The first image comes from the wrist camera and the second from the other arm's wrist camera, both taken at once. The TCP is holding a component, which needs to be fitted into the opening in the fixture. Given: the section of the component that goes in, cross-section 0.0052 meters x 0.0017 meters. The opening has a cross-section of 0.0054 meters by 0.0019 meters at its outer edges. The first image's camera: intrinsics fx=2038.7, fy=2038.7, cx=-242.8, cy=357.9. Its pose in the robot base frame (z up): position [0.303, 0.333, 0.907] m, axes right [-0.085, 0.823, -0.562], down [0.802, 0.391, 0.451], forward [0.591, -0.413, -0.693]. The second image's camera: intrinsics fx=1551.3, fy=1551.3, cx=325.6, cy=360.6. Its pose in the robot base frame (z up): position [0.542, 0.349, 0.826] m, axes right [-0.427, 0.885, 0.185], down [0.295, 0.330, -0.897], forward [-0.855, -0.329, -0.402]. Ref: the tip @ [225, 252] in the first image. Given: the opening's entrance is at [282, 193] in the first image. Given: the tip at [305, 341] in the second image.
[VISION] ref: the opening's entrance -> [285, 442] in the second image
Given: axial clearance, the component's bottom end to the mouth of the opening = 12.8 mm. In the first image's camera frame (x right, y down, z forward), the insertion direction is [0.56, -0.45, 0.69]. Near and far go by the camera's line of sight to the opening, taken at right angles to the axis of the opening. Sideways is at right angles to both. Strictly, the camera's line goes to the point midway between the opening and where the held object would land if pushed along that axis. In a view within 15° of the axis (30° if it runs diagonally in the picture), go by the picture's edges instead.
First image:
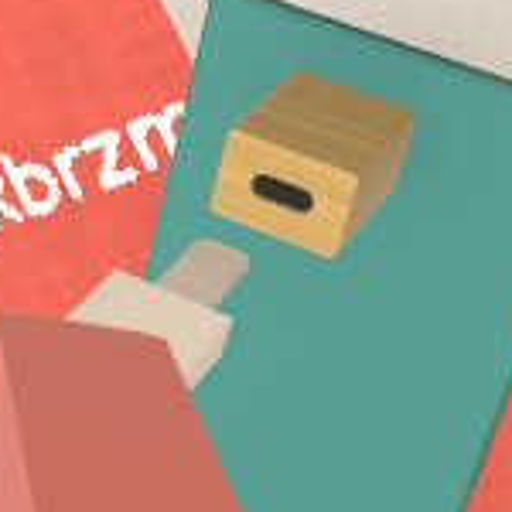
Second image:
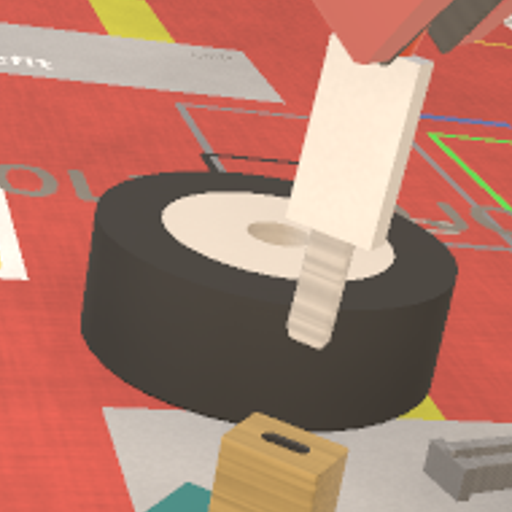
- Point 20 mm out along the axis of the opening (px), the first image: [190, 288]
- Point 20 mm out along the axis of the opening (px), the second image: [318, 281]
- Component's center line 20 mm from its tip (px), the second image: [350, 169]
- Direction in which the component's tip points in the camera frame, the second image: [-0.24, 0.90, 0.36]
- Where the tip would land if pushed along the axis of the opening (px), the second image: [285, 442]
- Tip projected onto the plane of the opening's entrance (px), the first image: [281, 193]

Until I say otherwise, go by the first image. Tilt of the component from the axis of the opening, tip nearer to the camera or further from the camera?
Further

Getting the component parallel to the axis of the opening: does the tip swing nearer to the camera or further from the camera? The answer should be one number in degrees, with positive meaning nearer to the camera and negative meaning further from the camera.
+4.0

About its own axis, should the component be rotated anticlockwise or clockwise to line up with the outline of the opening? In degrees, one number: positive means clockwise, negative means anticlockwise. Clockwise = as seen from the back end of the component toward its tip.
-1.5

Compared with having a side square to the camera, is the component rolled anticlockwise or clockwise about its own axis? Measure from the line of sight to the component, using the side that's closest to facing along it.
Anticlockwise

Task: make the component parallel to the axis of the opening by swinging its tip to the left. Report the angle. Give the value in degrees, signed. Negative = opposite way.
-0.4
